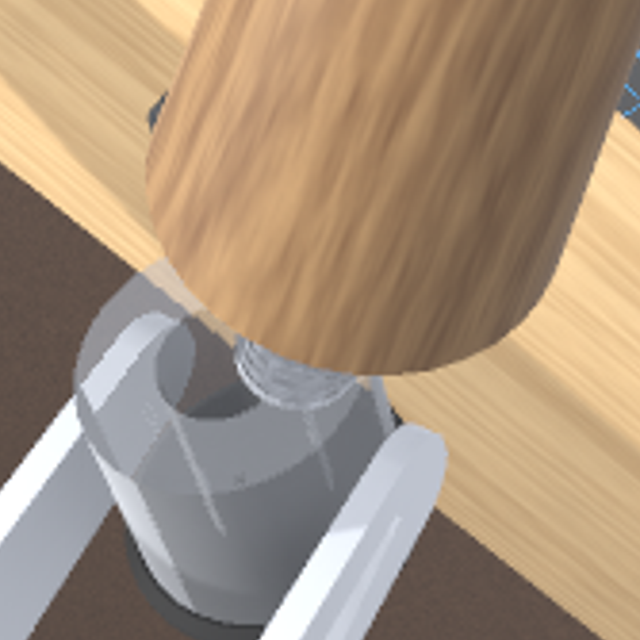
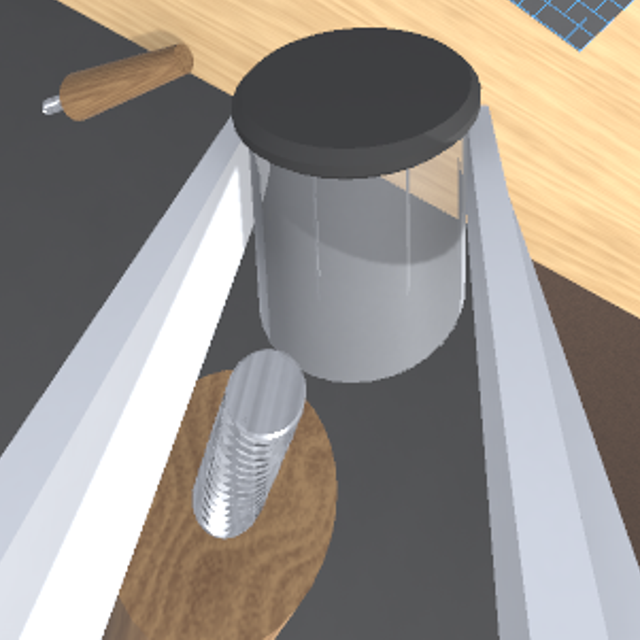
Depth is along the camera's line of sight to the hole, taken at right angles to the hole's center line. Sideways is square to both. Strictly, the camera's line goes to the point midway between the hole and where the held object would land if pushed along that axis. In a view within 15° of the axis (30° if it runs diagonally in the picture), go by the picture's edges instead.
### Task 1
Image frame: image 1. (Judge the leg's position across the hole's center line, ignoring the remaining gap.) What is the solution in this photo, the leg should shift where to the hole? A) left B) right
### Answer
A
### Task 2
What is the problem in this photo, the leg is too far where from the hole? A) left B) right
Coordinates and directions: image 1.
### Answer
B
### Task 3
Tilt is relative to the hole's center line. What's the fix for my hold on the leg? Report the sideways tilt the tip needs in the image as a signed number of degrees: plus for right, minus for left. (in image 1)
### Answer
19°
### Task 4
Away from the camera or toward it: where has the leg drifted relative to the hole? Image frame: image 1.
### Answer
Toward it
